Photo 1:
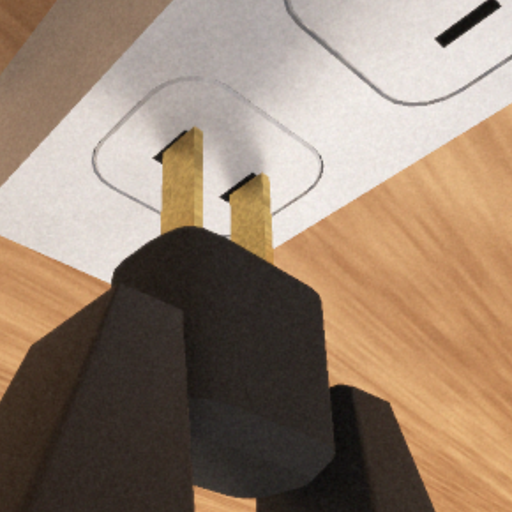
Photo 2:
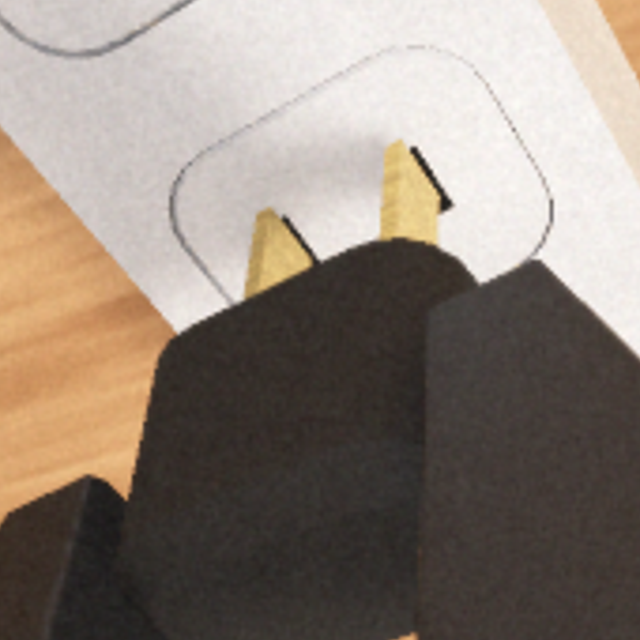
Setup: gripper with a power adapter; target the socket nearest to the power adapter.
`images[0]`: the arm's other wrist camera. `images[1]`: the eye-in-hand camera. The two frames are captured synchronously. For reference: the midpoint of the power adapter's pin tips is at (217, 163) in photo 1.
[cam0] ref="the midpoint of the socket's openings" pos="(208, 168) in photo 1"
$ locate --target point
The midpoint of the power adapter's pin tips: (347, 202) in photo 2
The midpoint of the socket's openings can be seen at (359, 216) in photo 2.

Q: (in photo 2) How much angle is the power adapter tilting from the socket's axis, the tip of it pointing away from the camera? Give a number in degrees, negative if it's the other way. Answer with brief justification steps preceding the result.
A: If it were straight, the power adapter would be seen about 33° from end-on
It's seen about 34° from end-on
Its rear end leans 34 - 33 = 1° farther from the camera, so its tip points closer to the camera
So: -1
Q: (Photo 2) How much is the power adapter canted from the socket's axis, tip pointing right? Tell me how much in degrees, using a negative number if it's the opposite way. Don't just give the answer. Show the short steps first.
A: Tip at (347, 202)
30 mm back along its center line: (324, 447)
If it were straight, that would be at (335, 440)
The difference has a component of 11.6 px left
At about 14.1 px/mm, that's 11.6 / 14.1 = 0.8 mm
Its rear end leans asin(0.8 / 30) = 2° that way, so its tip points right
So: +2
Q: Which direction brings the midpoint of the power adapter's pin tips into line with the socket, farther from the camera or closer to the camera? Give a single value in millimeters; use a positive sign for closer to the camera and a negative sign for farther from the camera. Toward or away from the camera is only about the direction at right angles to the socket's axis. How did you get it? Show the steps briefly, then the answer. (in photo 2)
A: Photo 2: tip at (347, 202), socket at (359, 216)
Photo 1: tip at (217, 163), socket at (208, 168)
Let g be the gap along the axis, d the offset away from photo 2's camera, and s the offset to the right in photo 2
s ≈ -1.1 mm
In photo 2 it looks -1.1 mm out along the axis: 0.55 g + 0.84 d + 0.01 s = -1.1
In photo 1 it looks -0.6 mm out along the axis: 0.74 g + 0.13 d + 0.66 s = -0.6
Solving: g = 0.4 mm, d = -1.6 mm
So: -1.6
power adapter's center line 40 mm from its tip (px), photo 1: (220, 431)
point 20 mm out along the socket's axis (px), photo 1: (212, 289)
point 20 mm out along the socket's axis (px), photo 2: (354, 365)
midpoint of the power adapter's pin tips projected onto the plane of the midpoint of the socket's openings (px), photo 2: (347, 200)
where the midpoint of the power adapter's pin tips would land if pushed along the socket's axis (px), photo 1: (217, 160)
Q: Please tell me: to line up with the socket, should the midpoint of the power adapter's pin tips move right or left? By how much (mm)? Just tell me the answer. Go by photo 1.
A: left, 1.3 mm
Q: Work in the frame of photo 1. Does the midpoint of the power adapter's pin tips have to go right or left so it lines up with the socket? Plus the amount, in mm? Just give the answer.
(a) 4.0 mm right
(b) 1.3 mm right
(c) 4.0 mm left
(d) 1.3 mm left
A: d
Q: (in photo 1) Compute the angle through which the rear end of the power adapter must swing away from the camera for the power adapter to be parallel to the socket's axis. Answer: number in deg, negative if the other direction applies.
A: +1
